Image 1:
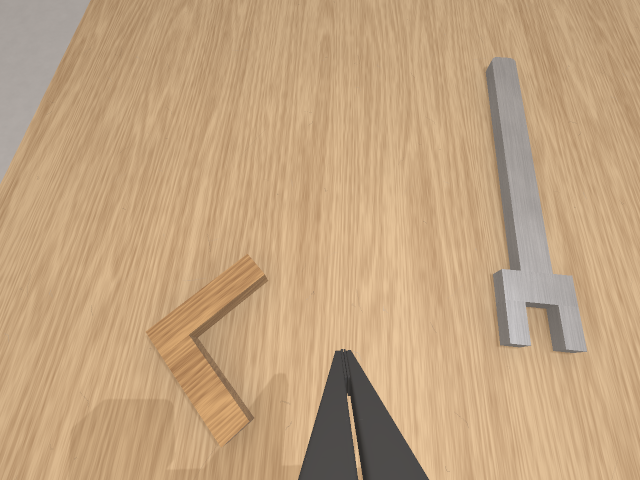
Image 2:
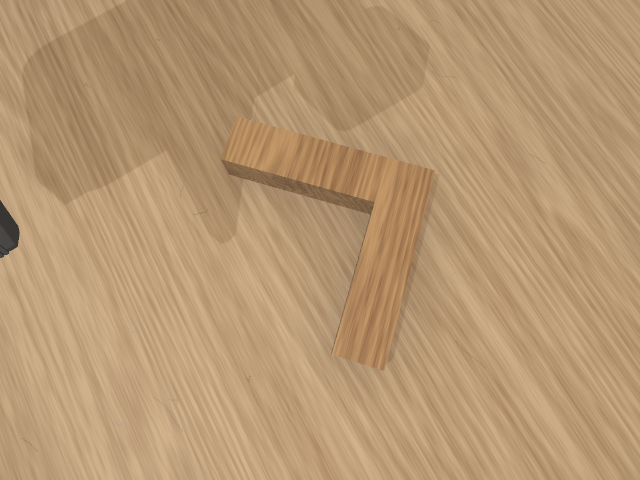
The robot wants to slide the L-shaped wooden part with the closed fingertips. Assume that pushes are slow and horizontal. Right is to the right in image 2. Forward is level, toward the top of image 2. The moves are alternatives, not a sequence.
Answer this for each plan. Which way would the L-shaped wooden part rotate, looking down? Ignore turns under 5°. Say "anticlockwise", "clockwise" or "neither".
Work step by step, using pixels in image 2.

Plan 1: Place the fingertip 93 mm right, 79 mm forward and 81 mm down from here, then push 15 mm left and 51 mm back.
Center of mass: (347, 218)
Path: (380, 108) to (346, 222)
The line of the push goes through the center of mass.
That leaves almost no lever to turn it.
Answer: neither

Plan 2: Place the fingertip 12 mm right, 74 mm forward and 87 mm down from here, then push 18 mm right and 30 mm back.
Center of mass: (347, 218)
Path: (197, 126) to (235, 189)
Looking along the push, its line passes 34 mm right of the center of mass.
Pushing on the right turns it counterclockwise.
Answer: anticlockwise

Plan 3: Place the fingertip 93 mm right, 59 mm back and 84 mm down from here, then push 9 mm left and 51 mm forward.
Center of mass: (347, 218)
Path: (390, 452) to (362, 311)
Looking along the push, its line passes 1 mm left of the center of mass.
That leaves almost no lever to turn it.
Answer: neither

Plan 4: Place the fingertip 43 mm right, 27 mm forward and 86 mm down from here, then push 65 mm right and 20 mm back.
Center of mass: (347, 218)
Path: (262, 228) to (422, 274)
Looking along the push, its line passes 14 mm right of the center of mass.
Pushing on the right turns it counterclockwise.
Answer: anticlockwise

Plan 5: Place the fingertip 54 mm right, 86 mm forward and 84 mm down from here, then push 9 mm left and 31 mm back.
Center of mass: (347, 218)
Path: (291, 98) to (269, 162)
Looking along the push, its line passes 39 mm right of the center of mass.
Pushing on the right turns it counterclockwise.
Answer: anticlockwise

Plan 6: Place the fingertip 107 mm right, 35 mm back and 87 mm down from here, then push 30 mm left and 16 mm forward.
Center of mass: (347, 218)
Path: (422, 384) to (344, 342)
Looking along the push, its line passes 45 mm left of the center of mass.
Pushing on the left turns it clockwise.
Answer: clockwise

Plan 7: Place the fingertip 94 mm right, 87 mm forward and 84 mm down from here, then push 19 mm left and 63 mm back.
Center of mass: (347, 218)
Path: (382, 95) to (341, 232)
Looking along the push, its line passes 1 mm right of the center of mass.
That leaves almost no lever to turn it.
Answer: neither

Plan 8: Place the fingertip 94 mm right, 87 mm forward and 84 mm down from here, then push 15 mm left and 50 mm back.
Center of mass: (347, 218)
Path: (381, 96) to (350, 202)
Looking along the push, its line passes 1 mm right of the center of mass.
That leaves almost no lever to turn it.
Answer: neither
